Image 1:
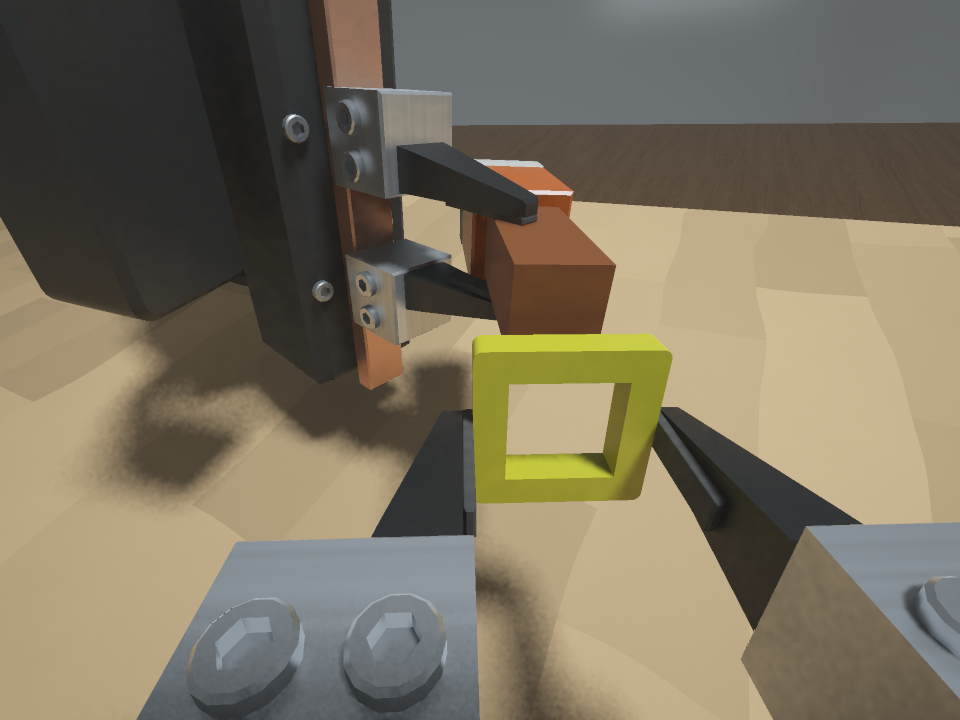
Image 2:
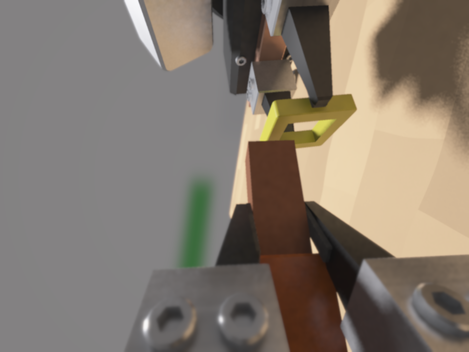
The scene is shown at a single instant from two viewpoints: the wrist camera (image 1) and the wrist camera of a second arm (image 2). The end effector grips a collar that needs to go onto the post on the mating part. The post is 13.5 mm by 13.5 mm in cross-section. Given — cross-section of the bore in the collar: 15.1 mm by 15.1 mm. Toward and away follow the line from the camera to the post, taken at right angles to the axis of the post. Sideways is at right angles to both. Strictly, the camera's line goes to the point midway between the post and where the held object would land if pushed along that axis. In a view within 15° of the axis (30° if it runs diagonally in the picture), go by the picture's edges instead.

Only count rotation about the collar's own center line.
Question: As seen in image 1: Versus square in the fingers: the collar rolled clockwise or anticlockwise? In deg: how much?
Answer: 0°
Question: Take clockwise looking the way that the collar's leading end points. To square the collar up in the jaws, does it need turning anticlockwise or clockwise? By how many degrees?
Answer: 0°
